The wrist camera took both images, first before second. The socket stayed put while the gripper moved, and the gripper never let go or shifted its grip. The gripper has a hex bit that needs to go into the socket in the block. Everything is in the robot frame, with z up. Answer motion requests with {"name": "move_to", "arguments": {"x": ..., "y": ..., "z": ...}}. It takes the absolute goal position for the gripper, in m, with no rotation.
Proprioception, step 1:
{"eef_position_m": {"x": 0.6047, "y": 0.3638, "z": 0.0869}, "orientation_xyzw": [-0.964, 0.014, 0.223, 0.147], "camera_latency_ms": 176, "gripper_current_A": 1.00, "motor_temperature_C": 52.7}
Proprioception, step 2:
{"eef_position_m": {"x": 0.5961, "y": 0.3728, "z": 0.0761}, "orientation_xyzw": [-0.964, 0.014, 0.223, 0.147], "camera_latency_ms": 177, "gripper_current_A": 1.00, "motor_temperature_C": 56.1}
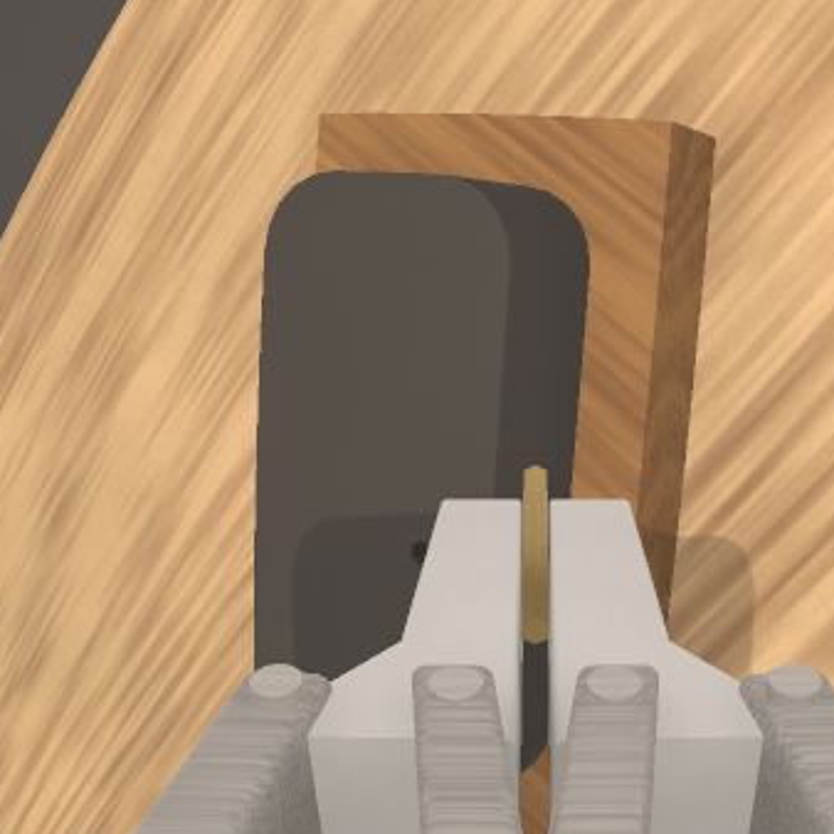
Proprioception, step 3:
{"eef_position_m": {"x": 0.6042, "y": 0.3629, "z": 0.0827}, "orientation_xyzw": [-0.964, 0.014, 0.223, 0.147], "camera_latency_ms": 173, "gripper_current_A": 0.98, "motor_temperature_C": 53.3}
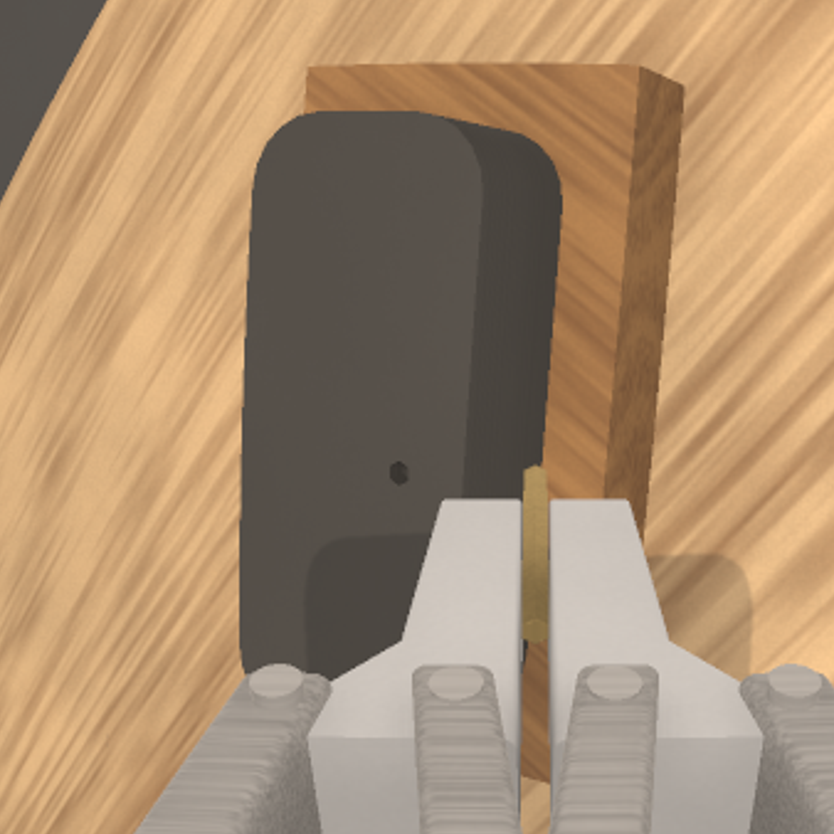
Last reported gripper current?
0.98 A
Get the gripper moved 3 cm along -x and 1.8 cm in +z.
{"name": "move_to", "arguments": {"x": 0.5742, "y": 0.3629, "z": 0.1007}}
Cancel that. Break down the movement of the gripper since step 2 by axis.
{"x": 0.0081, "y": -0.0099, "z": 0.0066}
